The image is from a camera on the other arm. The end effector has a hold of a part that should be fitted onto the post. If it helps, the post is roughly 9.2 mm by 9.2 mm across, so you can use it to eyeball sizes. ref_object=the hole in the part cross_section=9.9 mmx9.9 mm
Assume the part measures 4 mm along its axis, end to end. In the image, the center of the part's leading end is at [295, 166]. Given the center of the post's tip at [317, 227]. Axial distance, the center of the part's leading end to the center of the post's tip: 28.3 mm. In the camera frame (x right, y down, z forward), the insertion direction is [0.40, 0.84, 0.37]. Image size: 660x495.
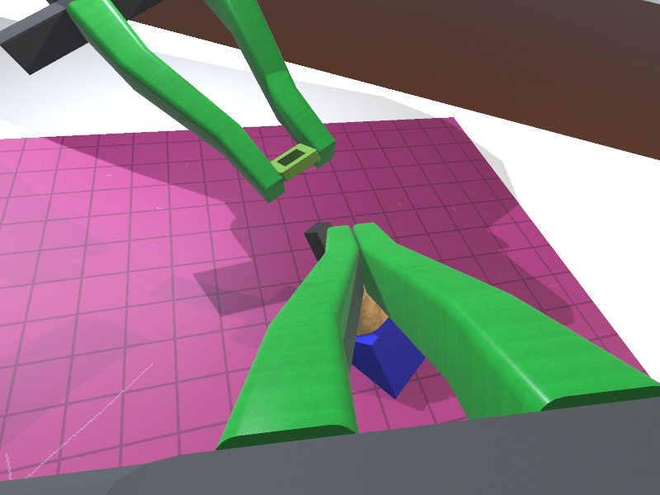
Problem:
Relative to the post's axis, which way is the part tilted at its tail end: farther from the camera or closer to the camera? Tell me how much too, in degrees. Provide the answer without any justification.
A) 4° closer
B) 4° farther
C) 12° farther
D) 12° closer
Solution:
D
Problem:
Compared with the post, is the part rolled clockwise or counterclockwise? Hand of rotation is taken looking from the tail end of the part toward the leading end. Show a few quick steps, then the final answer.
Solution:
Across its leading end, its midline runs from [278, 177] to [312, 155]
Matched to the post, that would run from [282, 178] to [308, 155]
So it's rolled about 22° clockwise
Answer: clockwise
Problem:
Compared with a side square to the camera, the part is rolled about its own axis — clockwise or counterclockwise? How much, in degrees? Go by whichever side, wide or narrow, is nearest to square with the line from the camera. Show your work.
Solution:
Across its leading end, its midline runs from [278, 177] to [312, 155]
Square to the camera, that would run from [277, 176] to [314, 156]
So it's rolled about 14° counterclockwise
Answer: counterclockwise, 14°
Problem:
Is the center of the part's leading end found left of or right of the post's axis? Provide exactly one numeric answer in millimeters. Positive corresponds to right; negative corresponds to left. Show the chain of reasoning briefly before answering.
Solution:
Leading end at [295, 166], post at [317, 227]
Gap along the axis ≈ 28.3 mm
Pushed straight on, it lands at [324, 226]
Its miss has a component of 6.7 px right
Scale that way ≈ 2.31 px/mm
Offset = 6.7 / 2.31 = 2.9 mm
Answer: 2.9
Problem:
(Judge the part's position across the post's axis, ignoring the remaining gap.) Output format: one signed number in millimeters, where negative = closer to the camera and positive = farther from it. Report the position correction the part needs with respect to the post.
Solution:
3.5
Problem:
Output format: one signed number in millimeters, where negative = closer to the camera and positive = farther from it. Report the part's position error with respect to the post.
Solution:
-3.5
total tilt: 12°
